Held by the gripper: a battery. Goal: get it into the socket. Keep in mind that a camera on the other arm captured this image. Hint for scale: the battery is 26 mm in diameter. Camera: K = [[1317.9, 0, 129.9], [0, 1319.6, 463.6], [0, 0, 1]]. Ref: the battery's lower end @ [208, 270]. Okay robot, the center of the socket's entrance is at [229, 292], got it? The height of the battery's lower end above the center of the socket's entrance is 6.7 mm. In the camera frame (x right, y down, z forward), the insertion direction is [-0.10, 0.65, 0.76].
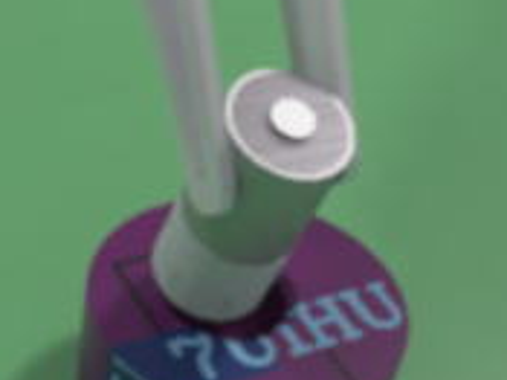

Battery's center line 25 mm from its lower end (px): [246, 202]
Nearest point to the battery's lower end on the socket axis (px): [233, 269]
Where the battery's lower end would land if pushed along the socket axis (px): [204, 292]
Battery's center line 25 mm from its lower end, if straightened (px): [226, 177]
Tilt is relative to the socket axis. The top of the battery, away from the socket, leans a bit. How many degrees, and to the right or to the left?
11° to the right
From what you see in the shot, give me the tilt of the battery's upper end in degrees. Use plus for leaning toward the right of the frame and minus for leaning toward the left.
11°
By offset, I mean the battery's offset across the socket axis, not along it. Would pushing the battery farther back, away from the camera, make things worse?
No
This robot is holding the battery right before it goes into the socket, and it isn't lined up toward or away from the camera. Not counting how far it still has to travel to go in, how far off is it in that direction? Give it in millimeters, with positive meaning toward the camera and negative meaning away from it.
+1.9 mm
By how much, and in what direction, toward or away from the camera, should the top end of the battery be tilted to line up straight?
12° away from the camera
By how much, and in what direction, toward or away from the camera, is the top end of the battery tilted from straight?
12° toward the camera
